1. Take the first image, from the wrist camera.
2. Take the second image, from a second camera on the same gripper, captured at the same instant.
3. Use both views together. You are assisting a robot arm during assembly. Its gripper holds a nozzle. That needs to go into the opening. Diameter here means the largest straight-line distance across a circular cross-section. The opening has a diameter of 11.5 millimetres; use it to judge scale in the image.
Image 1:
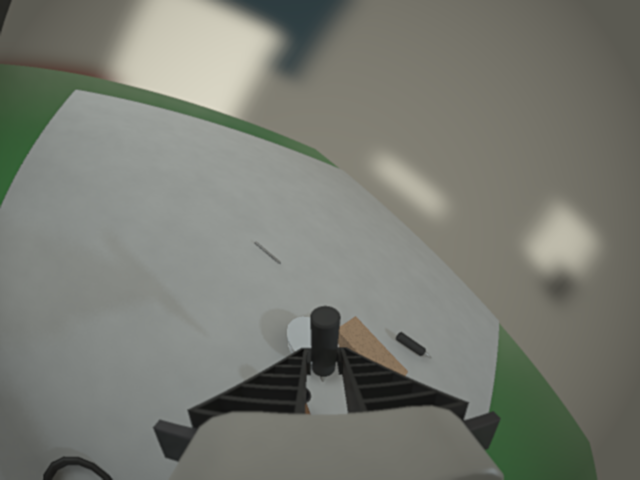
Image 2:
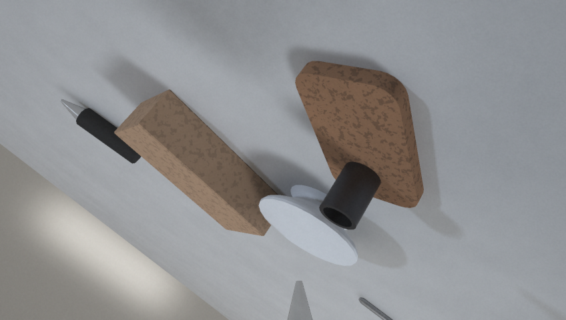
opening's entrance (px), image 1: [302, 394]
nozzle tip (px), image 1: [322, 380]
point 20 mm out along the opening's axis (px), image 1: [317, 383]
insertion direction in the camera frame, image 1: [-0.52, 0.75, 0.41]
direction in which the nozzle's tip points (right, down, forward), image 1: [0.01, 0.85, 0.52]
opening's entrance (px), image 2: [337, 217]
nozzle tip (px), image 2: [299, 281]
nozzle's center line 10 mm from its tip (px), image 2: [299, 312]
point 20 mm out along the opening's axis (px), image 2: [309, 264]
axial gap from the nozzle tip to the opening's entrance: 27 mm
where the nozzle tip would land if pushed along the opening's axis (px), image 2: [337, 216]
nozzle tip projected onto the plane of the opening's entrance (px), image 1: [302, 395]
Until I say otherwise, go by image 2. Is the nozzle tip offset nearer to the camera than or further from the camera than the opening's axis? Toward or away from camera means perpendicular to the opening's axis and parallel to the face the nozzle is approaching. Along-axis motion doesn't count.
nearer
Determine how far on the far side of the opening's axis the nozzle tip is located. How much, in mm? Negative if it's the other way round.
-1
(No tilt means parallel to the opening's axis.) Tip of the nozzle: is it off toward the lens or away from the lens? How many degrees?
Away from the lens, 7°
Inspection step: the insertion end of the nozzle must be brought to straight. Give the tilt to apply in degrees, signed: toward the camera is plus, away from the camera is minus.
7°
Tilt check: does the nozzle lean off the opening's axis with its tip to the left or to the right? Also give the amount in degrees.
left, 31°
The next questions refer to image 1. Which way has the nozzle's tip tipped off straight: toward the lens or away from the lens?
Away from the lens, by 25°.
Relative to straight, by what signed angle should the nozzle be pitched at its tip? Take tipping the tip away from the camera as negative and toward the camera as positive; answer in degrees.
+25°
